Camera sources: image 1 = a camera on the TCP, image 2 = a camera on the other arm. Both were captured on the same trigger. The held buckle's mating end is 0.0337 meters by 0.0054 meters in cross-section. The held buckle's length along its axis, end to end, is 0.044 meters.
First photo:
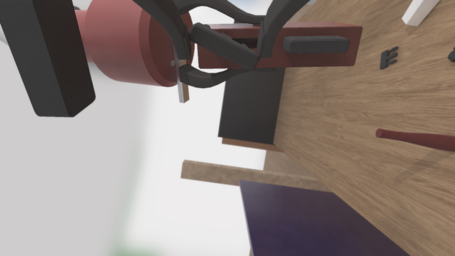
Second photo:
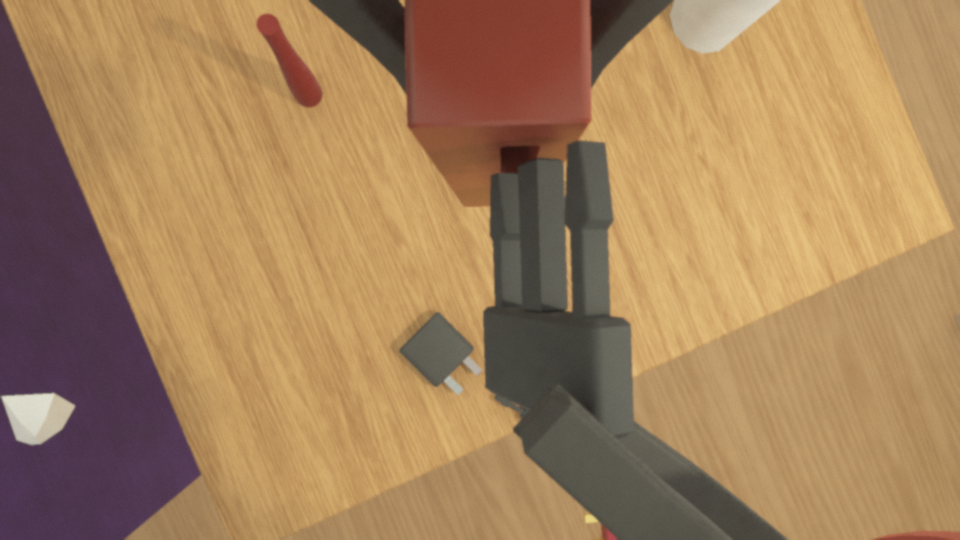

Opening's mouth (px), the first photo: [243, 43]
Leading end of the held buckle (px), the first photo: [224, 38]
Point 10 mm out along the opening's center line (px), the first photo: [244, 45]
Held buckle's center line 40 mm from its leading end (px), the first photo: [224, 47]
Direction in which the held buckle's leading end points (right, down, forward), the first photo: [0.00, -0.45, 0.89]
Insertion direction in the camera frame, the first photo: [-0.02, -0.46, 0.89]
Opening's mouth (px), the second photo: [517, 165]
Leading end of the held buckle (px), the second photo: [540, 161]
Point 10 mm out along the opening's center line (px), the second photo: [518, 214]
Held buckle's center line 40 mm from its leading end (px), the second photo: [547, 385]
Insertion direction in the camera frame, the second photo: [-0.02, -1.00, -0.02]
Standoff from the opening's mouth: 1.7 mm
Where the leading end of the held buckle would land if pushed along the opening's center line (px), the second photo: [539, 151]
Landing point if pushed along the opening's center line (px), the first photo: [224, 38]

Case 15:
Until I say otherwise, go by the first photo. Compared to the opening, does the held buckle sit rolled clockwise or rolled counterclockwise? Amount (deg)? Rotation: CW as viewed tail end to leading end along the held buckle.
Clockwise, 27°

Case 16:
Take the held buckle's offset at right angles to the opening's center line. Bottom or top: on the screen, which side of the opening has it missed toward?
top

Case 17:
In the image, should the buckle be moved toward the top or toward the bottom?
Bottom

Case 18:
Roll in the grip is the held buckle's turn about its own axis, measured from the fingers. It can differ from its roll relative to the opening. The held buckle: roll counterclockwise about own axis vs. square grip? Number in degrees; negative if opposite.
-27

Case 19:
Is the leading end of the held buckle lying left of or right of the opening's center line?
Left

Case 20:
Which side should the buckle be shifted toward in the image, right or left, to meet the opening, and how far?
Right, 12.5 mm

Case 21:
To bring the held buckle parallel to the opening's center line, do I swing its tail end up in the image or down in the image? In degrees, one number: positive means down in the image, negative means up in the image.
+1
